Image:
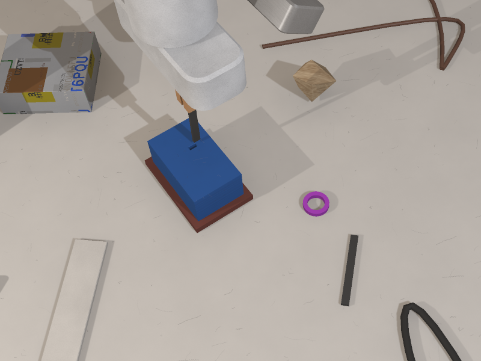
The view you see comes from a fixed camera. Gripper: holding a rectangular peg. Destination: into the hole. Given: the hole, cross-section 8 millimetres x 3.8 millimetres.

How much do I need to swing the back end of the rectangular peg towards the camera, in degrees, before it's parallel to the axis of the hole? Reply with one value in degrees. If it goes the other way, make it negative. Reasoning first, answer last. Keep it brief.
If it were straight, the rectangular peg would be seen about 37° from end-on
It's seen about 35° from end-on
Its back end leans 37 - 35 = 2° towards the camera, so its tip points away from the camera
Final answer: -2
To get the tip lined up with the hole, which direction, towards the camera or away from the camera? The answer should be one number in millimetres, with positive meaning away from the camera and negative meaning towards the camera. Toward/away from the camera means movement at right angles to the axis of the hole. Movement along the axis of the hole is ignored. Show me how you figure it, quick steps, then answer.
Tip at (196, 140), hole at (192, 146)
Gap along the axis ≈ 3.6 mm
Pushed straight in, it lands at (197, 142)
Its miss has a component of 3.3 px away from the camera
Scale that way ≈ 0.85 px/mm
Offset = 3.3 / 0.85 = 3.9 mm
Final answer: -3.9
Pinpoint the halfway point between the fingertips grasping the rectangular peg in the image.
(191, 103)
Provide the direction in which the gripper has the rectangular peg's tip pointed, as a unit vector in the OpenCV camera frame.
[0.03, 0.51, 0.86]
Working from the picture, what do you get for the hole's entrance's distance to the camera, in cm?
67.7 cm
